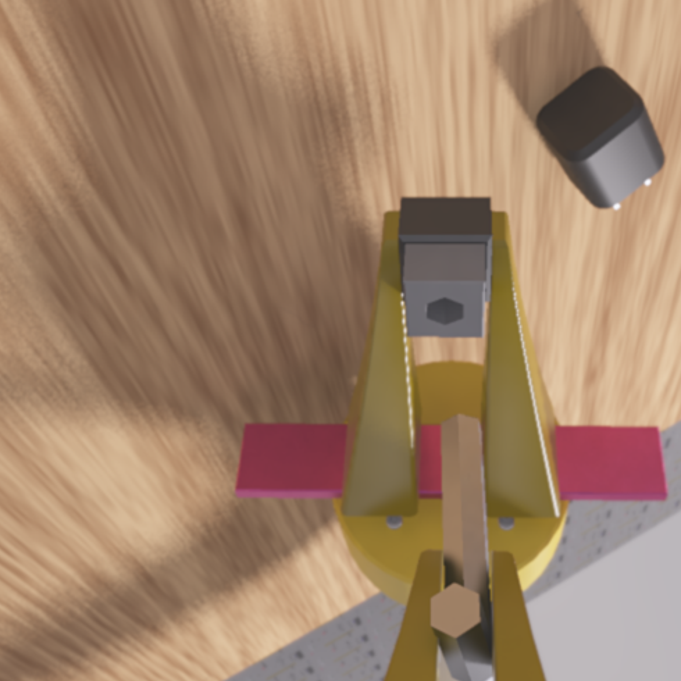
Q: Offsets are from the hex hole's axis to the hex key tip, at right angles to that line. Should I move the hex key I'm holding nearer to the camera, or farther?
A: I should move it nearer.
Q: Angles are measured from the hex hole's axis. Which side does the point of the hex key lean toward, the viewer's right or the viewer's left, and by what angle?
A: The viewer's left, 2.0°
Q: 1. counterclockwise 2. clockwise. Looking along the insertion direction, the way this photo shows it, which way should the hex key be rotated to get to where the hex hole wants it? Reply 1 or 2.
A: 2
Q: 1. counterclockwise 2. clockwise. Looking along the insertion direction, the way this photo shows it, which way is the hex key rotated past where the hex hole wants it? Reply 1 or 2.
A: 1
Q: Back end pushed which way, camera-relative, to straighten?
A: Away from the camera.
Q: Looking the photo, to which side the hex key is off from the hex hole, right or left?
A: Right
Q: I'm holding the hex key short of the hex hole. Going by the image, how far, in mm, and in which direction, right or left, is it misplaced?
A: 3 mm, right
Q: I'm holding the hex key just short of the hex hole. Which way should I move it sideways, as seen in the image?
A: Left.
